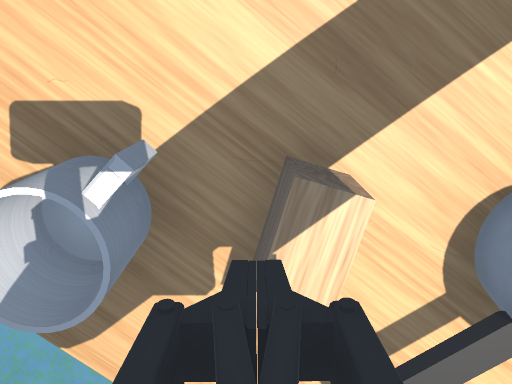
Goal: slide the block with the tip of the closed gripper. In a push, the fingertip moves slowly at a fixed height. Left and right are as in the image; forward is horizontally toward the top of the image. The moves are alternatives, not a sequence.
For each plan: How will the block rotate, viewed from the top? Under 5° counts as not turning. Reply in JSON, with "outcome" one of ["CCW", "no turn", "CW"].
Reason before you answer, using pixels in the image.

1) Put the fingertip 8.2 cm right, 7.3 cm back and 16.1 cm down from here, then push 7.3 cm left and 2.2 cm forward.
Center of mass: (303, 239)
Path: (371, 277) to (269, 248)
Looking along the push, its line passes 2.2 cm left of the center of mass.
Pushing on the left turns it clockwise.
Answer: {"outcome": "CW"}

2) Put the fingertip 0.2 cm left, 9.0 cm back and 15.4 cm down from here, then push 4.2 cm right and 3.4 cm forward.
Center of mass: (303, 239)
Path: (252, 304) to (313, 258)
Looking along the push, its line passes 2.3 cm right of the center of mass.
Pushing on the right turns it counterclockwise.
Answer: {"outcome": "CCW"}
